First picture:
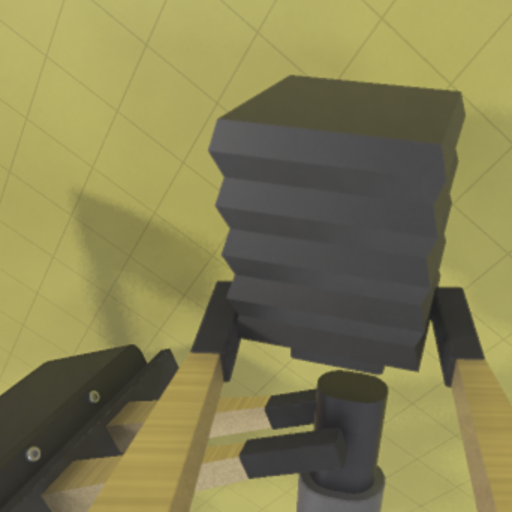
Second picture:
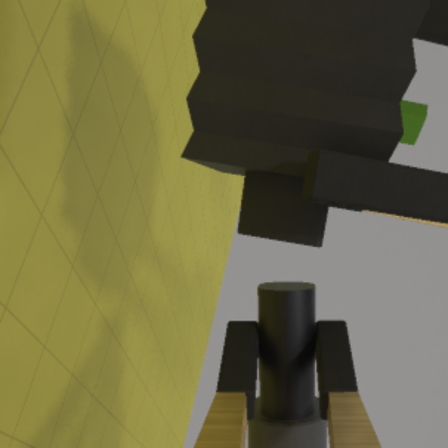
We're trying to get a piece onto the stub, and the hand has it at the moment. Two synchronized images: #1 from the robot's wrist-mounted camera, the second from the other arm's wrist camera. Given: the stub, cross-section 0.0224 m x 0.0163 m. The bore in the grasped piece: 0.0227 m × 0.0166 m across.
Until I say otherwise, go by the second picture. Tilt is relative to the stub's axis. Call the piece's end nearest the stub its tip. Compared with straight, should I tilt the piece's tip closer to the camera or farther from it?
Closer to the camera.
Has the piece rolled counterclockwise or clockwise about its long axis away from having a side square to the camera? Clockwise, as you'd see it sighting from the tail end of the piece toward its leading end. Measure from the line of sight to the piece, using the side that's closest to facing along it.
Clockwise
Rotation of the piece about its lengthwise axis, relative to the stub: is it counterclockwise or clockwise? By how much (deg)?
Clockwise, 4°
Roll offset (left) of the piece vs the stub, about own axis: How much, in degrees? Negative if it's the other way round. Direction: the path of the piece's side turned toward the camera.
4
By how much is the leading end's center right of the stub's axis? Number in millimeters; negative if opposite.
-1
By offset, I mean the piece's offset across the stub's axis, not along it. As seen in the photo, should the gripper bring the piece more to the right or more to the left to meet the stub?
It should bring it more to the right.
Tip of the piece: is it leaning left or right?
Left.
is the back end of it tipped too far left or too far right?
right
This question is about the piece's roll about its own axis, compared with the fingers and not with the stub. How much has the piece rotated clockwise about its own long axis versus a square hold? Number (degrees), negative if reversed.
14
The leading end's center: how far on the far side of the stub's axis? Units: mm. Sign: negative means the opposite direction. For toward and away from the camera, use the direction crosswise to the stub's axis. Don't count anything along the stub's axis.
-4
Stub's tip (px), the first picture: (352, 385)
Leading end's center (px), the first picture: (344, 345)
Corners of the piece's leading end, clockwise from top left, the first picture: (311, 317), (396, 332), (382, 376), (289, 358)
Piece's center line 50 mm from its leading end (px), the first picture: (349, 185)
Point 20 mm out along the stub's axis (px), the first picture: (359, 329)
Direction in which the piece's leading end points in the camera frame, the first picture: [-0.04, 0.80, 0.60]
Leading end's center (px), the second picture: (283, 238)
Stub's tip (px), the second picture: (286, 285)
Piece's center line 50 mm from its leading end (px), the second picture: (315, 32)
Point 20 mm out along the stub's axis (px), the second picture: (286, 212)
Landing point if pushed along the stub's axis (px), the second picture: (283, 287)
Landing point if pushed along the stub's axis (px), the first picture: (340, 382)
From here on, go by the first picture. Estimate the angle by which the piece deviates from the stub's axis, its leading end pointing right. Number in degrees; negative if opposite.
3
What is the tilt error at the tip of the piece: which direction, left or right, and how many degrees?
Right, 3°
